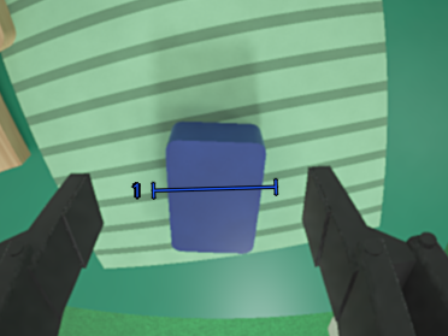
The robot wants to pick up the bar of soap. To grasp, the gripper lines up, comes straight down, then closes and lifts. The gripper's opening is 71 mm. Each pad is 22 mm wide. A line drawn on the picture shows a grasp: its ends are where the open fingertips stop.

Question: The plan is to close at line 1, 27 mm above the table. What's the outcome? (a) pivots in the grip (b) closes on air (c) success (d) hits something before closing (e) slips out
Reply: b
